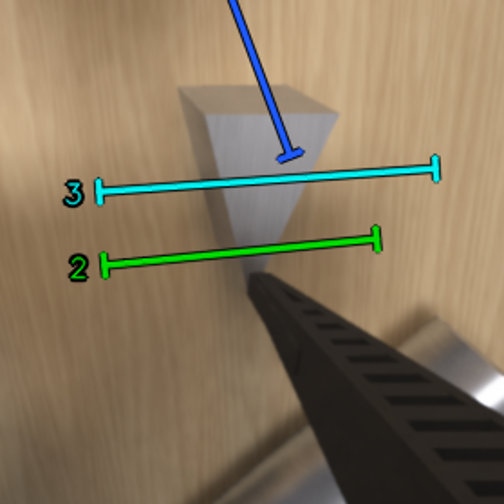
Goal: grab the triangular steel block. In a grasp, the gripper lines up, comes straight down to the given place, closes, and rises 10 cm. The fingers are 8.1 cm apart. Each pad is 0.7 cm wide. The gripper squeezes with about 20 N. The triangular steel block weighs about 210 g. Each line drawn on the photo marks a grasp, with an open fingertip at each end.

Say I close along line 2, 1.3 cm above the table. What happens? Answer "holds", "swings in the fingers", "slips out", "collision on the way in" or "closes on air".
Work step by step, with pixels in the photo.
Open fingertips: (104, 265) and (376, 238)
Way in: clear.
The fingers overlap it by 2.0 cm from their tips.
Width at the pads: 0.3 cm
Once gripped, the pads press on it about 15° from head-on.
Weight: about 210 g
Center of mass: (243, 159), 3.1 cm horizontally from the middle of where it's gripped
The pads can hold that.
Answer: holds
